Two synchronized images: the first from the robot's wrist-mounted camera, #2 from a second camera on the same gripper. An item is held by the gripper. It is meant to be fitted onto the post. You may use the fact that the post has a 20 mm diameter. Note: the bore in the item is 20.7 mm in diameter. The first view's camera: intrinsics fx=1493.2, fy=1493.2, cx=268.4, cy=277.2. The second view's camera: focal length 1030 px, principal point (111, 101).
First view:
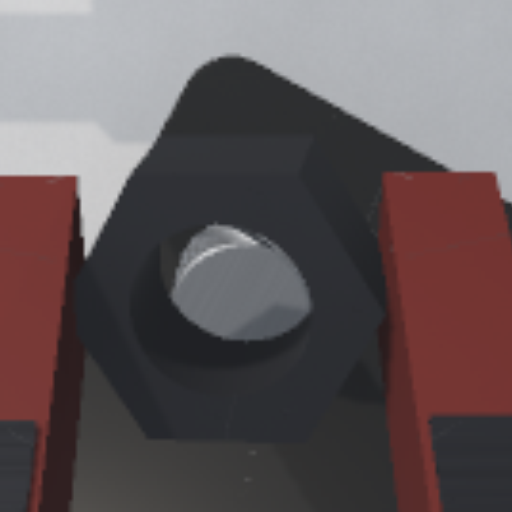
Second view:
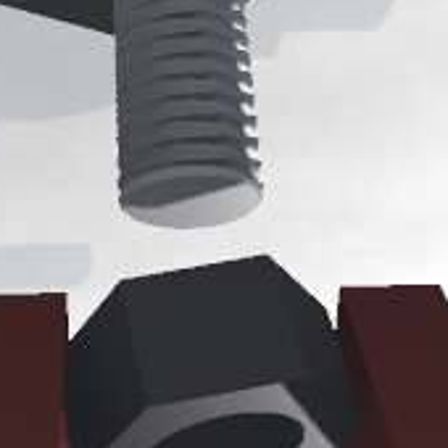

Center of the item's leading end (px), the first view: (242, 262)
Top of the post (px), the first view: (240, 314)
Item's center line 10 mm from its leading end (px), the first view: (229, 290)
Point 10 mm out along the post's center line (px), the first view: (241, 325)
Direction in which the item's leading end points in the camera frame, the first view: [0.13, -0.34, 0.93]
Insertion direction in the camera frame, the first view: [-0.03, -0.11, 0.99]
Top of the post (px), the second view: (191, 203)
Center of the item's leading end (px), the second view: (192, 330)
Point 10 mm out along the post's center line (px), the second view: (195, 275)
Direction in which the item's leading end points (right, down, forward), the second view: [-0.17, -0.73, 0.66]
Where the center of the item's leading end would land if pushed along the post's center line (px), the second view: (186, 227)
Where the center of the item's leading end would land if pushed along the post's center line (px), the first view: (241, 251)
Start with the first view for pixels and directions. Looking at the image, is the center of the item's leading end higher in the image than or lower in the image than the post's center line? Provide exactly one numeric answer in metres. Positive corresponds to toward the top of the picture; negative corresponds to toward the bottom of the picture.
0.008
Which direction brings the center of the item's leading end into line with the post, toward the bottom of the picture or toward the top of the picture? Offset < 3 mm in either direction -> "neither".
Down
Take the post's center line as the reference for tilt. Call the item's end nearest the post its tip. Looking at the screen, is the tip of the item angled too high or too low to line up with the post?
Too high
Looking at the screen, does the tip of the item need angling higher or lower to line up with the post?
Lower
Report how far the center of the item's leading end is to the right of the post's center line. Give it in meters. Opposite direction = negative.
0.000
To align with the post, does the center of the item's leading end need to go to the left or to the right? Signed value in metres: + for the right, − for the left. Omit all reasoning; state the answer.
0.000
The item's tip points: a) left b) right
b
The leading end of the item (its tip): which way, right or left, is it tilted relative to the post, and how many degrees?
Right, 8.9°
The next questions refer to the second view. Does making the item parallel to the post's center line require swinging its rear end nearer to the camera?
No
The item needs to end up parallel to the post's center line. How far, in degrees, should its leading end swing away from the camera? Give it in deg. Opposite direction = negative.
-12.7
